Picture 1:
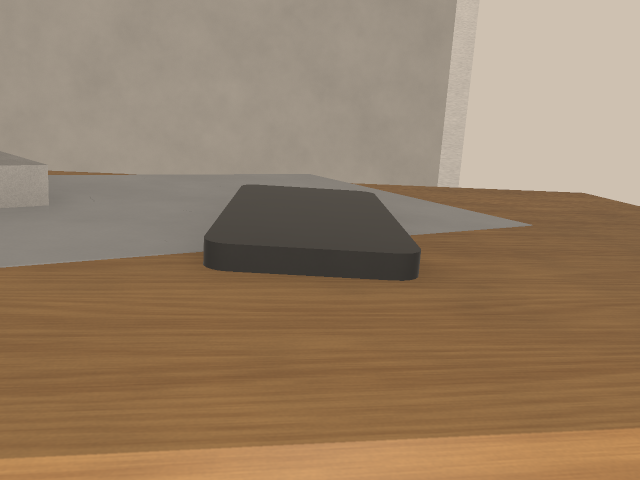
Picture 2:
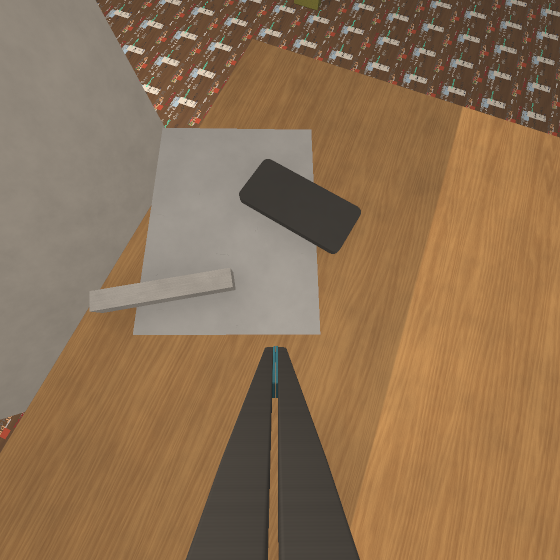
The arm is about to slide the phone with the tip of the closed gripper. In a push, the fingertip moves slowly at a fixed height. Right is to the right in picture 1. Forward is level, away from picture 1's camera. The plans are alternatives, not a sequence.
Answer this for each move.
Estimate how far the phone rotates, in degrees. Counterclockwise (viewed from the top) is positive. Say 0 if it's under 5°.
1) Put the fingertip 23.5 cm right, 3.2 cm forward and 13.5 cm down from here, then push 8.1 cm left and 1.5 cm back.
-31
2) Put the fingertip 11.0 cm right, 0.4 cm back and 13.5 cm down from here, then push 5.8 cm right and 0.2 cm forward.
21
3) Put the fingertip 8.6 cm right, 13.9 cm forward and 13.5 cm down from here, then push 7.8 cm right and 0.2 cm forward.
-23
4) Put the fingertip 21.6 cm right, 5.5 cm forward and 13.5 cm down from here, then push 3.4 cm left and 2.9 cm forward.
18
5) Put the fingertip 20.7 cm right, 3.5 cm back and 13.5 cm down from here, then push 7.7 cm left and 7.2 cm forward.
-27
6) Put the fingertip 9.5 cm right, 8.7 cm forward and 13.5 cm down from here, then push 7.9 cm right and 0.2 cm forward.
-30
